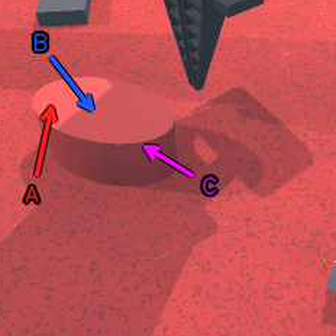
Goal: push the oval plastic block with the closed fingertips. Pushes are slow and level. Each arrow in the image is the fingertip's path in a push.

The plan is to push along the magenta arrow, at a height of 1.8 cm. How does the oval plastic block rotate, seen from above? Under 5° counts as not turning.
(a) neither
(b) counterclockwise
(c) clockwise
a
